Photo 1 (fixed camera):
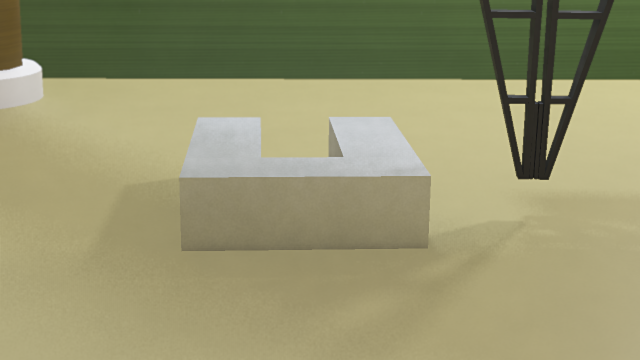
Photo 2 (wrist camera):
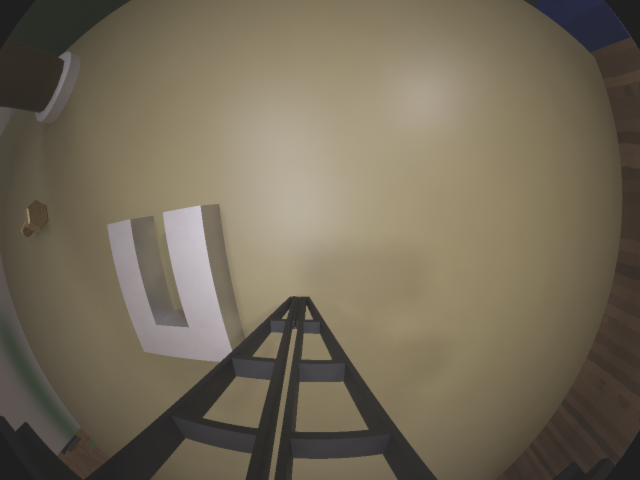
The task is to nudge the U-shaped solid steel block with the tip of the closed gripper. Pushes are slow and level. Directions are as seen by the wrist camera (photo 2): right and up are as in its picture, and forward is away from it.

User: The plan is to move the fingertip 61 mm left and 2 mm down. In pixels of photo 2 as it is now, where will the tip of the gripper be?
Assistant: (204, 297)

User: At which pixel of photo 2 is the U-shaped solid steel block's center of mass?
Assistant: (173, 293)

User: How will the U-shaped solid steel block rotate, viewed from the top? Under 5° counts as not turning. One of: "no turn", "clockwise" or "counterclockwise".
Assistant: no turn

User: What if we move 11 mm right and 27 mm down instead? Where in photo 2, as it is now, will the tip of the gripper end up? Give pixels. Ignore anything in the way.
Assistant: (318, 342)
